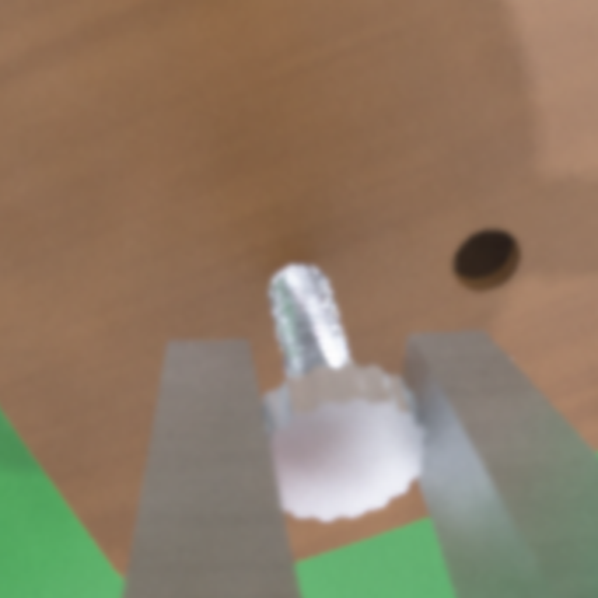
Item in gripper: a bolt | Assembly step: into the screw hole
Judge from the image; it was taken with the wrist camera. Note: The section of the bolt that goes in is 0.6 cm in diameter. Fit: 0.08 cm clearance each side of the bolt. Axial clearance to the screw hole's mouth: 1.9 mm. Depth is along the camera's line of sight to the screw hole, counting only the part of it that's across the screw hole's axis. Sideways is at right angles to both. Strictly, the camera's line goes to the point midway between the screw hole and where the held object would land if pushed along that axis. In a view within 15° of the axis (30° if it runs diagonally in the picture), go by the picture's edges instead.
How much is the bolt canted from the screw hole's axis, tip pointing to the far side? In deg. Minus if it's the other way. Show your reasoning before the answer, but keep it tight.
If it were straight, the bolt would be seen about 33° from end-on
It's seen about 38° from end-on
Its tail end leans 38 - 33 = 5° to the far side, so its tip points to the near side
Final answer: -5

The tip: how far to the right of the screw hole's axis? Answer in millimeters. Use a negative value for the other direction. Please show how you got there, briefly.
Tip at (297, 288), screw hole at (487, 260)
Gap along the axis ≈ 1.9 mm
Pushed straight in, it lands at (295, 278)
Its miss has a component of 184.2 px left
Scale that way ≈ 9.77 px/mm
Offset = 184.2 / 9.77 = 18.9 mm
Final answer: -18.9

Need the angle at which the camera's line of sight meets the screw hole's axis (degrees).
36

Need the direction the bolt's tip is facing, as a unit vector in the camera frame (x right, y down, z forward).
[-0.05, -0.56, 0.82]

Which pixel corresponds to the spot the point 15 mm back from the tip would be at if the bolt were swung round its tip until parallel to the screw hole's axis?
(320, 380)

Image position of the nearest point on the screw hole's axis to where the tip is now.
(492, 270)
